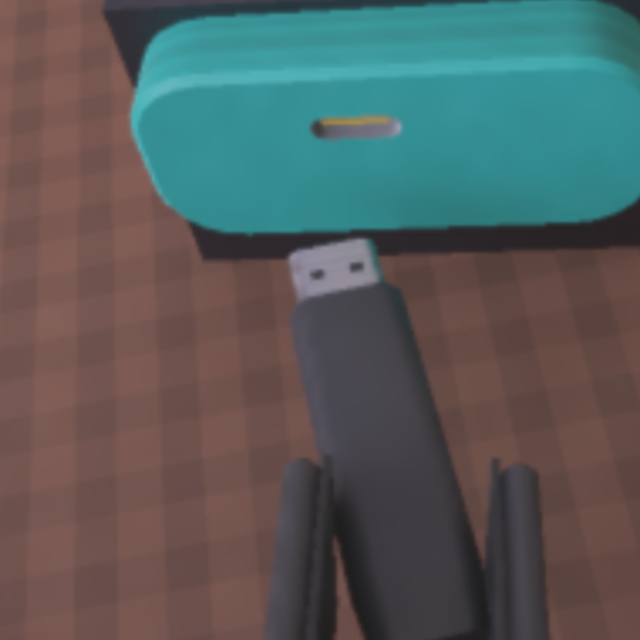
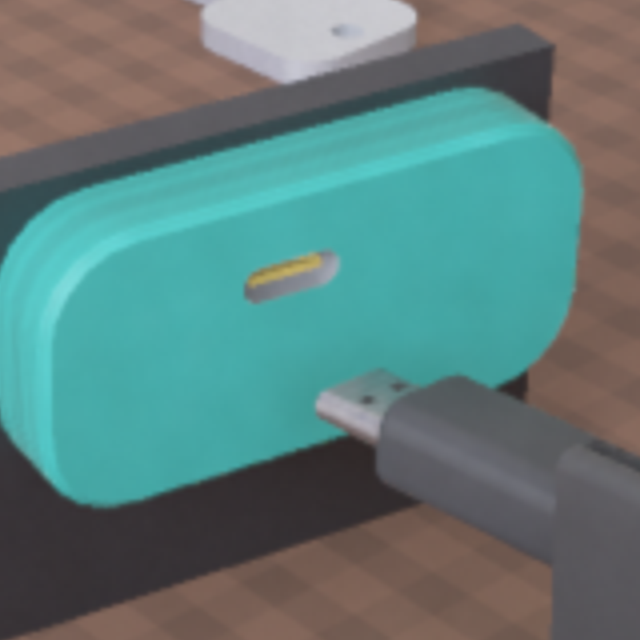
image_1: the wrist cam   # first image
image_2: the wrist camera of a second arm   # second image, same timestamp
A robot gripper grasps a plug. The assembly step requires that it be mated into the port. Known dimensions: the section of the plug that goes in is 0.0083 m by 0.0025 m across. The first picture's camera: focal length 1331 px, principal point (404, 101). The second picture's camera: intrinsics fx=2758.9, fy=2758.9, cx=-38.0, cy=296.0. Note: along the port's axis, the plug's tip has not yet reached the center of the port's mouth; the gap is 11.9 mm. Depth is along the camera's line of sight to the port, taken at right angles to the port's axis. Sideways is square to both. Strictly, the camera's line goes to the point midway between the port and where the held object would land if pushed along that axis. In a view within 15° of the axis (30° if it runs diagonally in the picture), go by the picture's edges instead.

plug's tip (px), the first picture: (330, 250)
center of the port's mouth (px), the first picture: (355, 127)
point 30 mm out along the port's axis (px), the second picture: (512, 459)

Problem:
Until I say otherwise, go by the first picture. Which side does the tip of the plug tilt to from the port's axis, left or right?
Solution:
left

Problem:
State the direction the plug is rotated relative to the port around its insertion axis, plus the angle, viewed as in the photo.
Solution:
clockwise, 7°
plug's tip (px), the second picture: (348, 392)
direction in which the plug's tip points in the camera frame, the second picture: [-0.67, -0.34, 0.66]

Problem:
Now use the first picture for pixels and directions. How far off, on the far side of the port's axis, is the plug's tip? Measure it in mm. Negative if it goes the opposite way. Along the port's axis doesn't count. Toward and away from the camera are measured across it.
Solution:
+4.1
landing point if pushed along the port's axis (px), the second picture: (268, 323)

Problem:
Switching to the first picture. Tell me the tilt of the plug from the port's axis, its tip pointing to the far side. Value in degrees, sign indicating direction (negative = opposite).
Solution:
+4
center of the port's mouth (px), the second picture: (291, 276)
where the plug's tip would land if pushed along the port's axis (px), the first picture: (339, 152)
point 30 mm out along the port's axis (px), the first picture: (331, 405)

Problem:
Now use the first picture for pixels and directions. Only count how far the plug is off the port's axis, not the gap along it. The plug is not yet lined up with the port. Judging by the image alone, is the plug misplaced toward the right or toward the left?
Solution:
Toward the left

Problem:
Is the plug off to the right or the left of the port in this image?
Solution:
The left

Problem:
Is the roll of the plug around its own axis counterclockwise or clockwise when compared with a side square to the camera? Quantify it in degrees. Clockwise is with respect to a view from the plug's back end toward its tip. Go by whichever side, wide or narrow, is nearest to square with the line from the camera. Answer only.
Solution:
clockwise, 6°
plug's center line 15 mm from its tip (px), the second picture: (502, 466)

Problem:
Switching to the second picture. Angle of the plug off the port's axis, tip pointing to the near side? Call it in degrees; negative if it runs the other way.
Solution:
+11

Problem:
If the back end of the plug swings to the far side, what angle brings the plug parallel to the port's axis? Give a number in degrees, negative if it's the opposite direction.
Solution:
-11

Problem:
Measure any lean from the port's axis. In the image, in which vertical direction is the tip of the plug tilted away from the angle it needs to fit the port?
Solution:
Down

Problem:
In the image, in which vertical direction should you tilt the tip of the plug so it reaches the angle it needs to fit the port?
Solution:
Up
